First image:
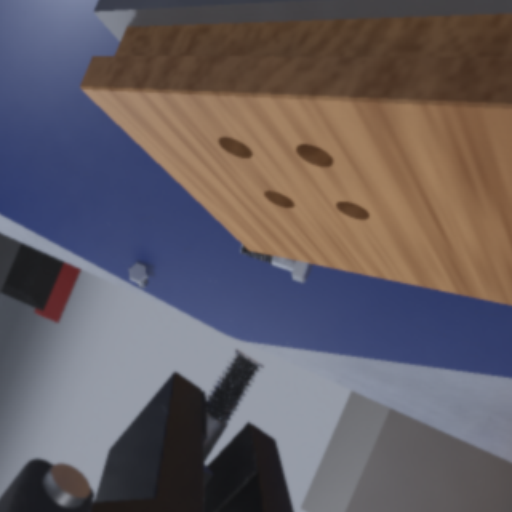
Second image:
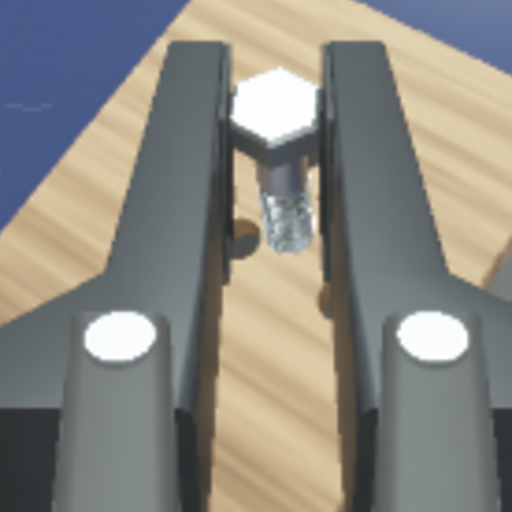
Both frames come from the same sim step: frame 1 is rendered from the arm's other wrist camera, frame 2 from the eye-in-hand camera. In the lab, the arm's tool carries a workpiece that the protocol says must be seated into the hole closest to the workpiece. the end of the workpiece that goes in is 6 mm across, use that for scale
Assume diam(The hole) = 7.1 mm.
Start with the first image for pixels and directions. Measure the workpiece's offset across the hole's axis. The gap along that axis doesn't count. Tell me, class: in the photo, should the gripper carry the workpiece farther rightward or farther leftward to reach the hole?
It should carry it farther leftward.

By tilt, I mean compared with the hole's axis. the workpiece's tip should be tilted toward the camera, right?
no

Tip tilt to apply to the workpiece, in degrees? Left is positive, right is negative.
+8°

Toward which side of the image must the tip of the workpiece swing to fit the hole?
Left

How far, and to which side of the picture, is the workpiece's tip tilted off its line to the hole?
8° to the right

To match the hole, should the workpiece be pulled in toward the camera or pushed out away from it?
Pushed out

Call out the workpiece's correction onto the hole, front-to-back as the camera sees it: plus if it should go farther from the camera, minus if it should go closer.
+3.8 mm

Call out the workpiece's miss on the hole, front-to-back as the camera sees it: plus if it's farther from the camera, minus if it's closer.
-3.8 mm
